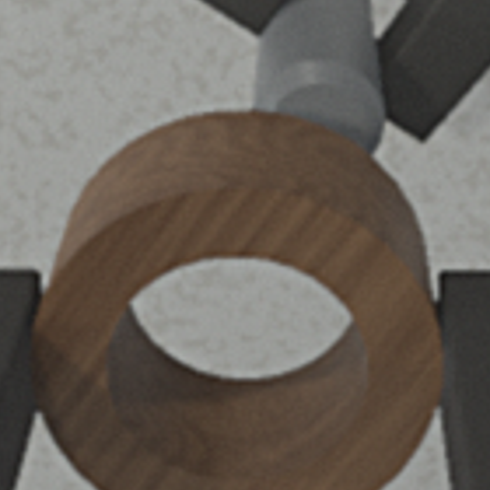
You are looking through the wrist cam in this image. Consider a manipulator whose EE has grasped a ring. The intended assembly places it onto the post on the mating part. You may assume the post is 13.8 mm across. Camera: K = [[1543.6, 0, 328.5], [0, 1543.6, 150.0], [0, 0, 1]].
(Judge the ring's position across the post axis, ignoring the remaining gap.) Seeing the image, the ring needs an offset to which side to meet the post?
The right
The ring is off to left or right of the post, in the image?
Left
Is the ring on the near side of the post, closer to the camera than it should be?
No
